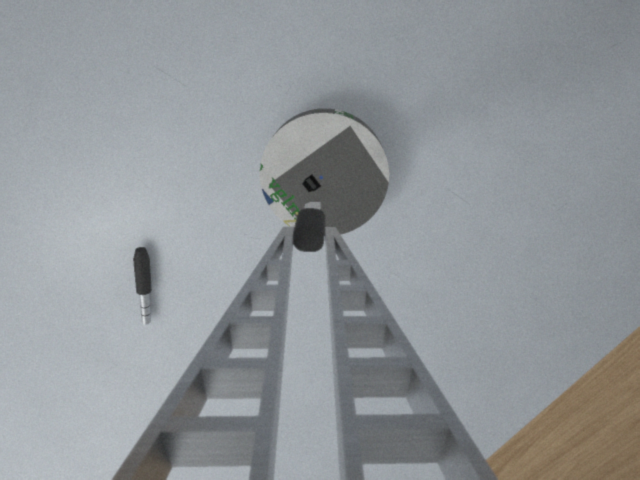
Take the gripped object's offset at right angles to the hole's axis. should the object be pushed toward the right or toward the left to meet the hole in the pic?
toward the left
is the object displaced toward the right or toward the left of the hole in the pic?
toward the right
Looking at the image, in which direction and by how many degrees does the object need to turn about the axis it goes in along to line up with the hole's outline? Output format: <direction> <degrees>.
counterclockwise 38
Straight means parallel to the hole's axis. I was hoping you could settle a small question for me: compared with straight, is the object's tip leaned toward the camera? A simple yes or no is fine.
No
